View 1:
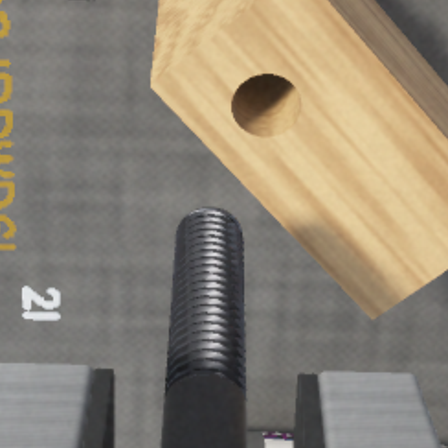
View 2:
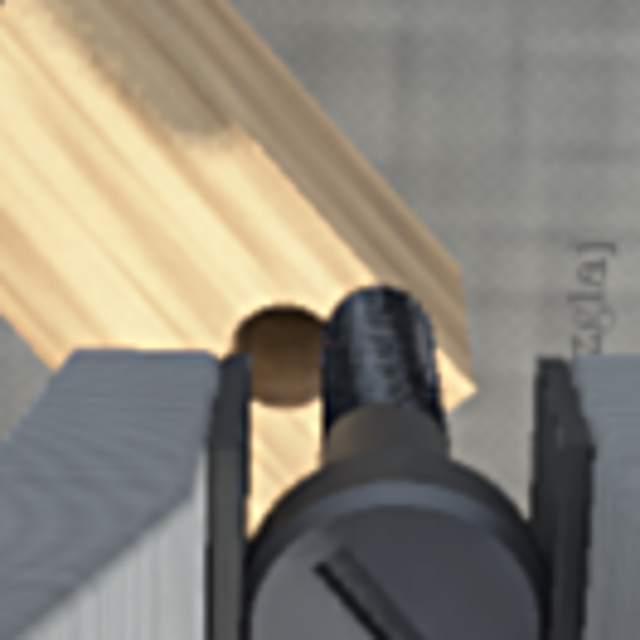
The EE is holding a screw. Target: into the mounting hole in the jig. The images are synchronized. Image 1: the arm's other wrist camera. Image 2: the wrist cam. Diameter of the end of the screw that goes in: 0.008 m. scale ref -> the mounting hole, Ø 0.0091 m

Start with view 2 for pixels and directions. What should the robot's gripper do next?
Shift the screw 7 mm to the left and 8 mm away from the viewer. Then slide it straight in.

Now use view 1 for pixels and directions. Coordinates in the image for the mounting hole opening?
x=266, y=105

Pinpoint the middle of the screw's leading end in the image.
x=209, y=234

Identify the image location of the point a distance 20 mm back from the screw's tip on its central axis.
x=206, y=355

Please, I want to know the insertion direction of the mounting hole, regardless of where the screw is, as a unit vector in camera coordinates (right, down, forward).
[-0.01, -0.34, 0.94]

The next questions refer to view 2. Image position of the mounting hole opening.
x=284, y=357

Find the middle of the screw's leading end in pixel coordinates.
x=378, y=335

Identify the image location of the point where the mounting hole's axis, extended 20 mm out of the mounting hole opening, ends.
x=271, y=448

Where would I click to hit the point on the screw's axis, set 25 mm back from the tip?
x=385, y=455

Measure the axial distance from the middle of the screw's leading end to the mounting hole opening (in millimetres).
17

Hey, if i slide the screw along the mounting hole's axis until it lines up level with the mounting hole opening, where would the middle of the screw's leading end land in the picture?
x=378, y=265

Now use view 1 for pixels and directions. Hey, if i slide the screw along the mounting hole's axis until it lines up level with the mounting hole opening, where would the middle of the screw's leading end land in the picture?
x=209, y=158

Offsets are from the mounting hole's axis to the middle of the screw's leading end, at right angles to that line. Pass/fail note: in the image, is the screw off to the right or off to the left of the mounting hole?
Off to the left

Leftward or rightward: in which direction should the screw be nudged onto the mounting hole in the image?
Rightward
